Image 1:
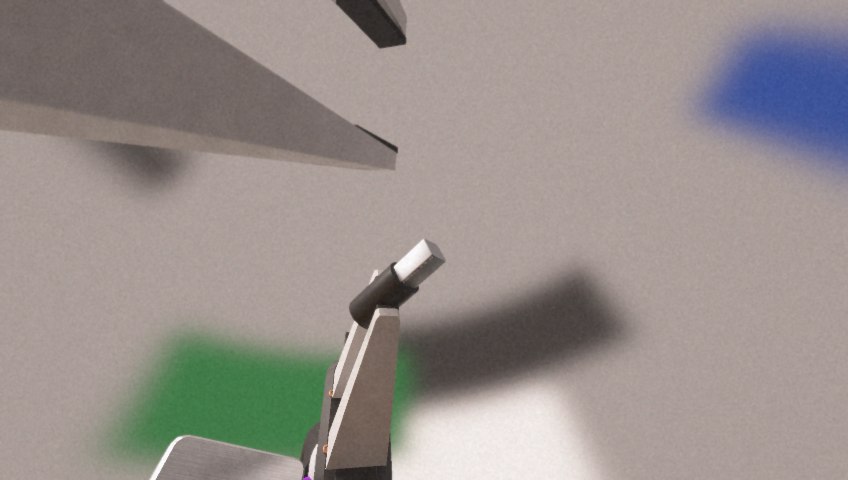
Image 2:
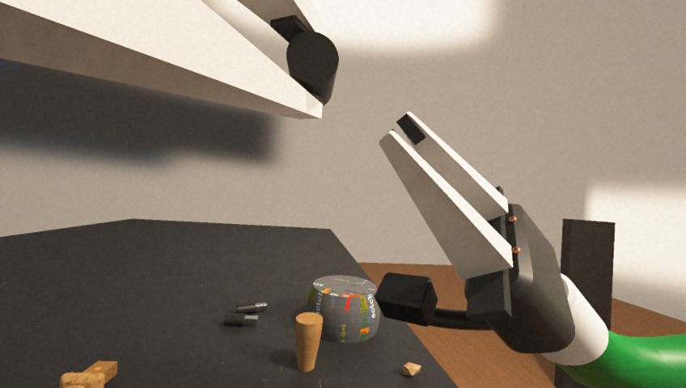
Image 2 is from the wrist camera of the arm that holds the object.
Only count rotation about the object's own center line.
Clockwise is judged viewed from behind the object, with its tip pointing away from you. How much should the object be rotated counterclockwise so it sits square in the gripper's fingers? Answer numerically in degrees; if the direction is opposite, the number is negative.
20

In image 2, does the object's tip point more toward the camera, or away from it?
Away
